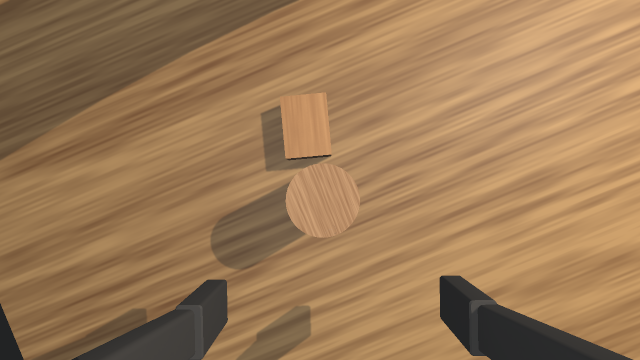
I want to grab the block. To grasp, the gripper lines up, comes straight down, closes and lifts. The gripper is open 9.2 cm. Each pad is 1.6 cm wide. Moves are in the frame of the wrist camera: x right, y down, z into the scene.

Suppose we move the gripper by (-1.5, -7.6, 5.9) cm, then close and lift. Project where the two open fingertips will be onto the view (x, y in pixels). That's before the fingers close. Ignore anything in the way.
(232, 142) and (379, 139)

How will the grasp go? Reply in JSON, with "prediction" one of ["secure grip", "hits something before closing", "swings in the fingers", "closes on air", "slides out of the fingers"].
{"prediction": "closes on air"}

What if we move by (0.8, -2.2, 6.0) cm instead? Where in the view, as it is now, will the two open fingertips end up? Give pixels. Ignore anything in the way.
(268, 228) and (414, 225)

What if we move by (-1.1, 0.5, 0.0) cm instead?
(202, 313) and (414, 309)

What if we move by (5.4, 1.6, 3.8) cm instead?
(344, 302) and (509, 300)

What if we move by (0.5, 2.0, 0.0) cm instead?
(239, 346) and (451, 343)
